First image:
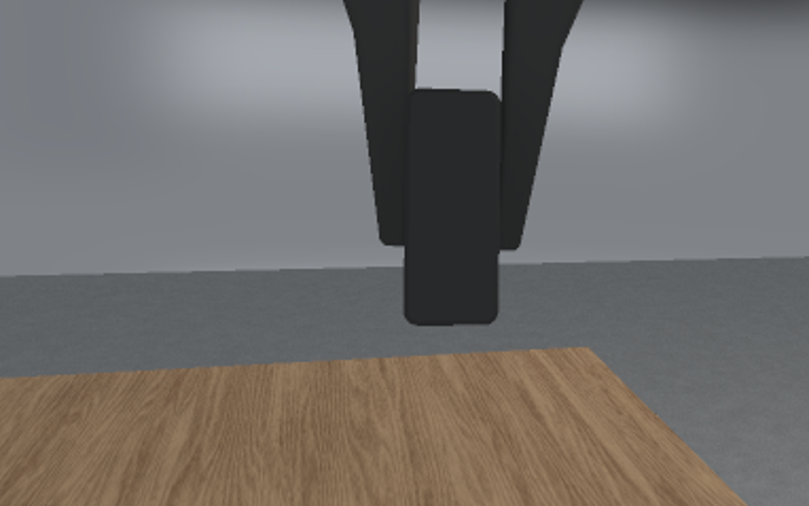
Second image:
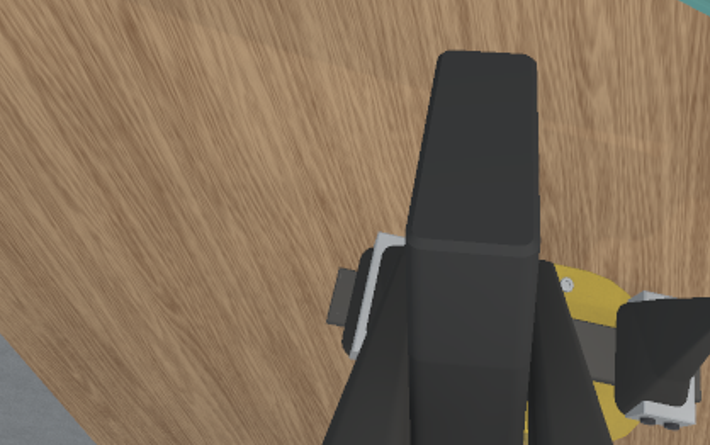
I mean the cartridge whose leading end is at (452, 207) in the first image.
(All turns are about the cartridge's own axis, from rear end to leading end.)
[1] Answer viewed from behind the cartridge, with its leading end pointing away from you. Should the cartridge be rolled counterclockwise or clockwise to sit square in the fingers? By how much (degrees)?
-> Counterclockwise, 2°
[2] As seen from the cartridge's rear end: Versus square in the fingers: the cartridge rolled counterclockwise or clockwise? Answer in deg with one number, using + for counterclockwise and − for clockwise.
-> -2
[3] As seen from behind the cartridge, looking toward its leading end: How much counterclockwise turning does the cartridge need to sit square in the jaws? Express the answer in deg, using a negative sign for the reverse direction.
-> 2
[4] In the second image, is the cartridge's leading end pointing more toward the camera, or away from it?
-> Away
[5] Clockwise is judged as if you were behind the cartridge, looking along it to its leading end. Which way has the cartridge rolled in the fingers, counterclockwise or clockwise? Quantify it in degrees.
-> Clockwise, 2°
